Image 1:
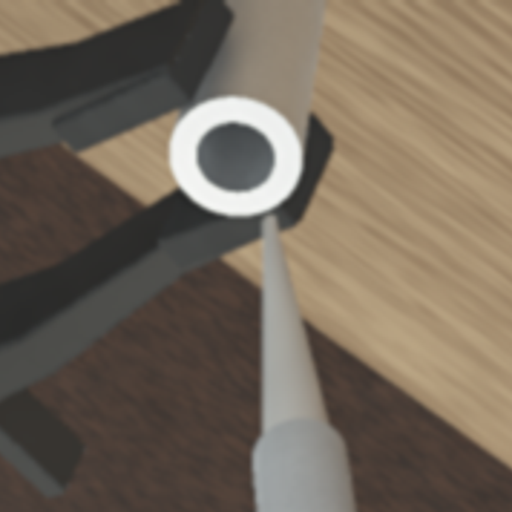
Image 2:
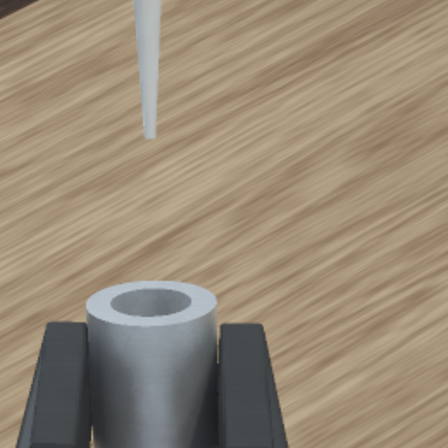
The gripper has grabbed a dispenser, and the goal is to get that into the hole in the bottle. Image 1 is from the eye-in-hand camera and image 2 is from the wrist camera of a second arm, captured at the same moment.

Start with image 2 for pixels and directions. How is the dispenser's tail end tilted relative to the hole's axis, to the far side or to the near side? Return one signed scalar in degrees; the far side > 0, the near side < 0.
11
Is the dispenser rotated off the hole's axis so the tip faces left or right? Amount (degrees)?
1 degree left
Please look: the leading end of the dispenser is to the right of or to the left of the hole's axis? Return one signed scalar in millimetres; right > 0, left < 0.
1
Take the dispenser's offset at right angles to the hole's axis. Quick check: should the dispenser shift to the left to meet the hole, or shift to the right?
It should shift to the left.
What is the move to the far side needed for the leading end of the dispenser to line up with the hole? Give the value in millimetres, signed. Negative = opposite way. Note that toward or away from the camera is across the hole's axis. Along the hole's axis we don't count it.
-8
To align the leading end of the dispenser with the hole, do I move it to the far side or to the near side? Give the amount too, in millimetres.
8 mm to the near side
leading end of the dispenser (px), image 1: [269, 220]
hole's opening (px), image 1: [235, 157]
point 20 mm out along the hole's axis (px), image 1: [218, 241]
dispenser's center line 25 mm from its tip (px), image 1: [282, 320]
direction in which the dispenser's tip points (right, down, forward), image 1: [-0.02, -0.68, 0.74]
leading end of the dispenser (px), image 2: [150, 138]
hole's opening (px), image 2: [150, 302]
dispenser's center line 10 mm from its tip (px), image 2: [148, 66]
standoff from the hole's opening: 21 mm
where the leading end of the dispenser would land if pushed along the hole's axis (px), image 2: [155, 282]
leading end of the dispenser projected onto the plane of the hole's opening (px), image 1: [285, 130]
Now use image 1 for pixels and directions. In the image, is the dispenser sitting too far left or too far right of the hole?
Right
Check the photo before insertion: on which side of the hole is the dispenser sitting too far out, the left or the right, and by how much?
The right, 6 mm
